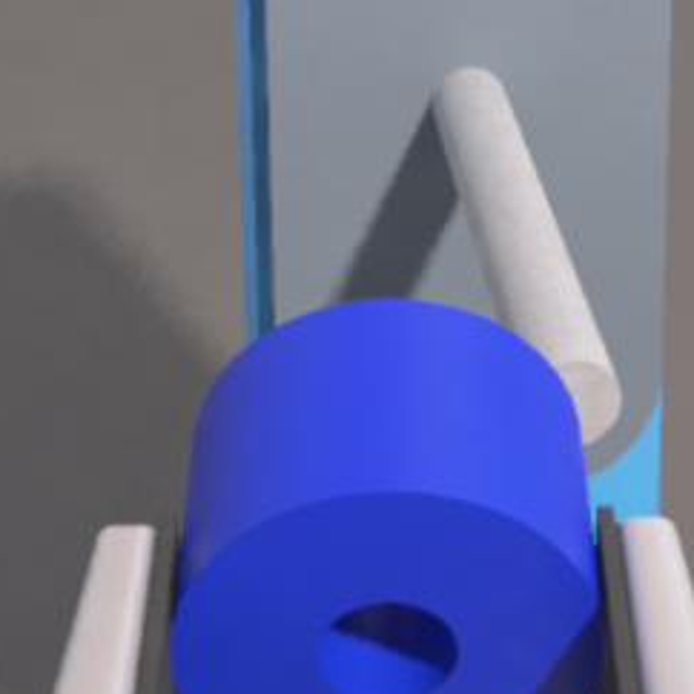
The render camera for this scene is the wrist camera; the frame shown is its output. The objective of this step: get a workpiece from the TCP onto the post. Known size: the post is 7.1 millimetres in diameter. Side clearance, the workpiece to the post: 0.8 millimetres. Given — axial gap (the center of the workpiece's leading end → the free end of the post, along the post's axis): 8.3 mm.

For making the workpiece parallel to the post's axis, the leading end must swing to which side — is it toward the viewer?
no
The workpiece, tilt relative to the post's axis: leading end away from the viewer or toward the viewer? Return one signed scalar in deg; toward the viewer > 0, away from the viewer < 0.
+8.3
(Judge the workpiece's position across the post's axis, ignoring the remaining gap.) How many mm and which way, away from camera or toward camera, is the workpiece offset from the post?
6.8 mm toward the camera.
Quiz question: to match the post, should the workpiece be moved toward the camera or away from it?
Away from it
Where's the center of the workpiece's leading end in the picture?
(387, 448)
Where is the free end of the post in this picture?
(574, 404)
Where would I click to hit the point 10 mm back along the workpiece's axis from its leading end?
(387, 565)
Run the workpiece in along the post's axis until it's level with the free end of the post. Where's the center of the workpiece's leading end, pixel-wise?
(374, 379)
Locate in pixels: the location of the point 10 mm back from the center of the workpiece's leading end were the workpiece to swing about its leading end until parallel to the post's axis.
(405, 542)
